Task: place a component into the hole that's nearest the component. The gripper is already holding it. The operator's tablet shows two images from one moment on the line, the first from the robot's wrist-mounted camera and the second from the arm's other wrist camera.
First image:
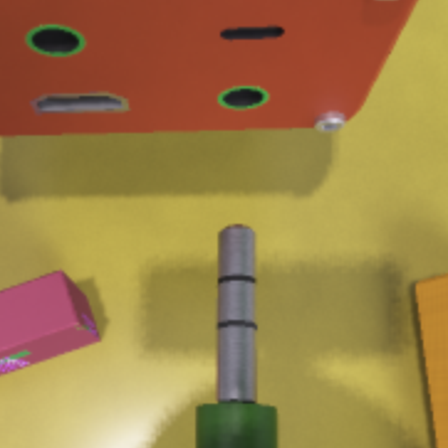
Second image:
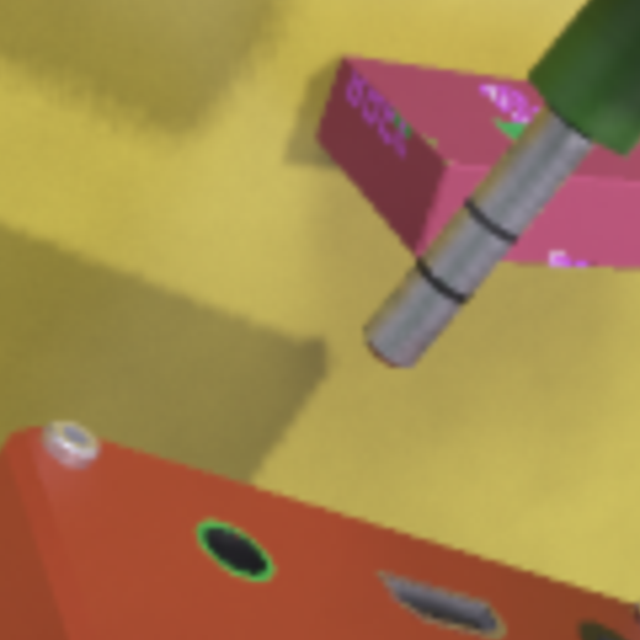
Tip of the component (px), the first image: (237, 229)
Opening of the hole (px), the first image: (243, 98)
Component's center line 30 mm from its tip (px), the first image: (236, 408)
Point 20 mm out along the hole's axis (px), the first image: (244, 211)
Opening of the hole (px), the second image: (235, 550)
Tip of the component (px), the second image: (383, 353)
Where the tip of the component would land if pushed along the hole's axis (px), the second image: (245, 553)
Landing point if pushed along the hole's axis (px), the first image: (236, 98)

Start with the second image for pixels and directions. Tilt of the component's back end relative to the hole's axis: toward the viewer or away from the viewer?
Toward

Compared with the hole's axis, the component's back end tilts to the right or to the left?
Right

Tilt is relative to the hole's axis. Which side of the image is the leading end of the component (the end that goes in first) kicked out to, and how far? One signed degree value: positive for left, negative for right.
4.4°

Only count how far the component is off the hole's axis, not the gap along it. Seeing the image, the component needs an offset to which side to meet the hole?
The left
